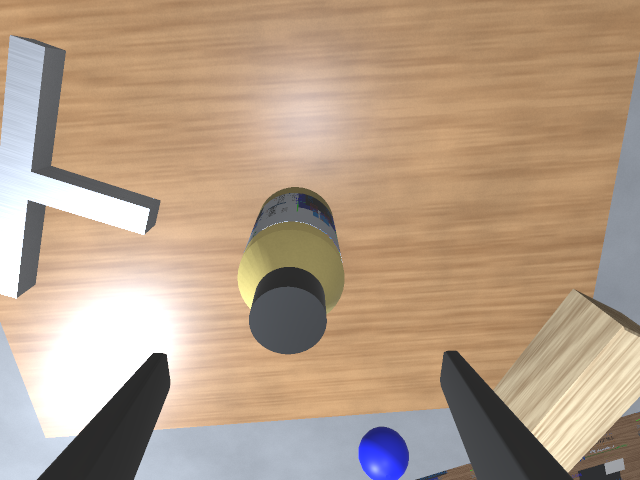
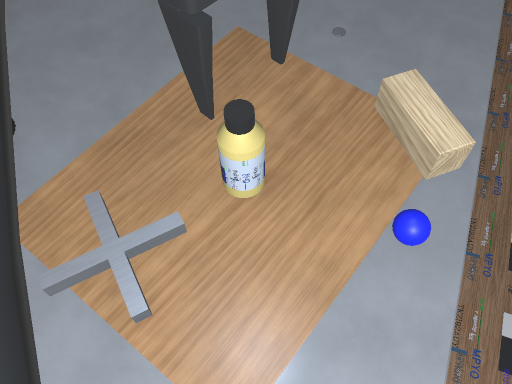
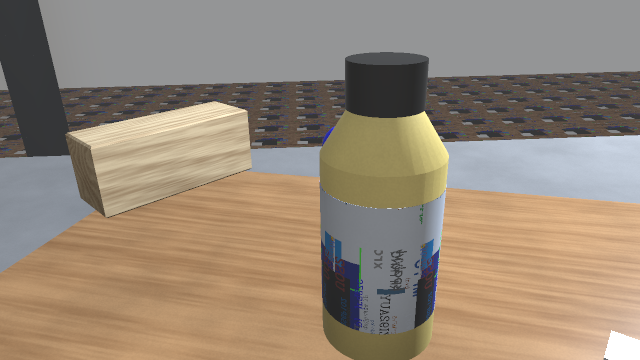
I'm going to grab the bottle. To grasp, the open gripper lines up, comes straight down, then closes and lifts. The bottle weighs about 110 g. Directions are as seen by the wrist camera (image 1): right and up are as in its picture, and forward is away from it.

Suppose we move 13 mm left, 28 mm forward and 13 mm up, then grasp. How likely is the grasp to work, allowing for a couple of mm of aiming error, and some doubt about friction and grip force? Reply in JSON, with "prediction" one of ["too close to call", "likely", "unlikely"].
{"prediction": "likely"}
